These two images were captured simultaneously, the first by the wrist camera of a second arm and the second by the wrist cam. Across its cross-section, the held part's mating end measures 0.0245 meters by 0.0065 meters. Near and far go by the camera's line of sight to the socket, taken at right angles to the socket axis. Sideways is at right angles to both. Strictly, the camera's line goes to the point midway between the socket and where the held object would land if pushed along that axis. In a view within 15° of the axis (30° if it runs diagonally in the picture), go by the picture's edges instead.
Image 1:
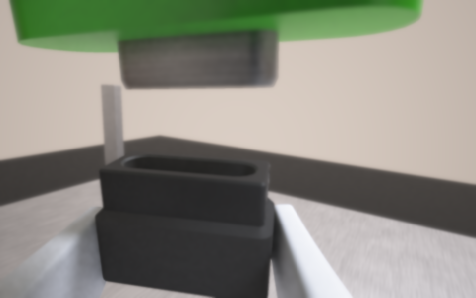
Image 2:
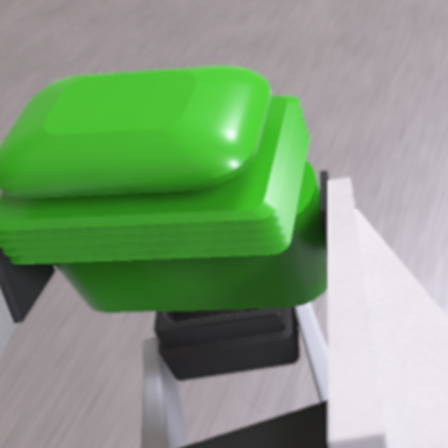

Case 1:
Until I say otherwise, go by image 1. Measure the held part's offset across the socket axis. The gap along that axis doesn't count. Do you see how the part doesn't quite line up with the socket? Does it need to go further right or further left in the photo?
It needs to go further left.

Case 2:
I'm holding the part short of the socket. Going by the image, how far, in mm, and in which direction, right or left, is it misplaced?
1 mm, right

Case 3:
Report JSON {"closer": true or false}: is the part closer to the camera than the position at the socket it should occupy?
{"closer": true}

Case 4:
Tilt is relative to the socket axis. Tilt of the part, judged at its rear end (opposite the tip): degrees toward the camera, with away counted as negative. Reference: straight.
-3.2°

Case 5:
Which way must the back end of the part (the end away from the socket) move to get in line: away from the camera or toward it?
Toward it

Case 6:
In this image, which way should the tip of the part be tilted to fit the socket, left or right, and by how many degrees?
Left, 2.1 degrees

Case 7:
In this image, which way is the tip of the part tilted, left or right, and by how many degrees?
Right, 2.1 degrees

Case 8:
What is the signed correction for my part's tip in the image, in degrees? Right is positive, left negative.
-2.1°
